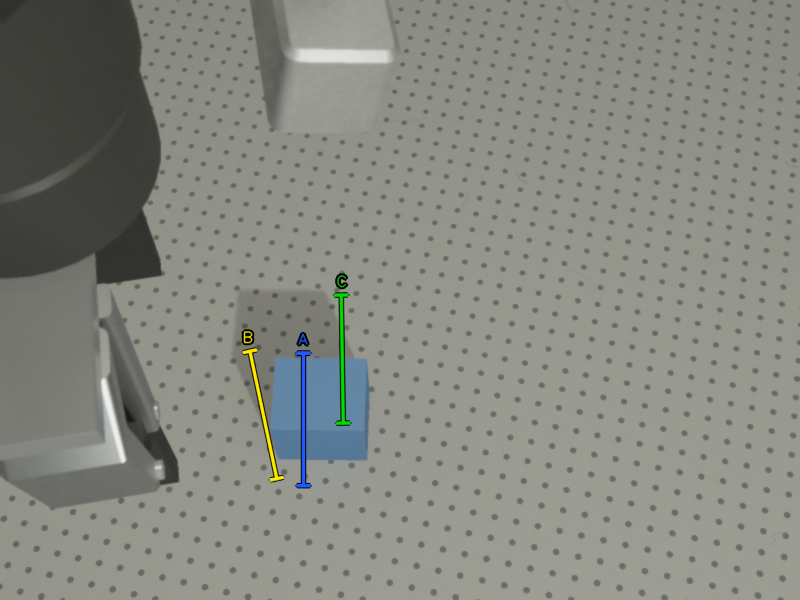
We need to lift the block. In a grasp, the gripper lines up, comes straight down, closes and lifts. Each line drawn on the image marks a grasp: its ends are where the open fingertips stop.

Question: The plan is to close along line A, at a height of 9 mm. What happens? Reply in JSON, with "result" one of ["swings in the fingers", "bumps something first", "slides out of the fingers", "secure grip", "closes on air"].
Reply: {"result": "secure grip"}

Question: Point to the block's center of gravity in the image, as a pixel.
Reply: (322, 409)
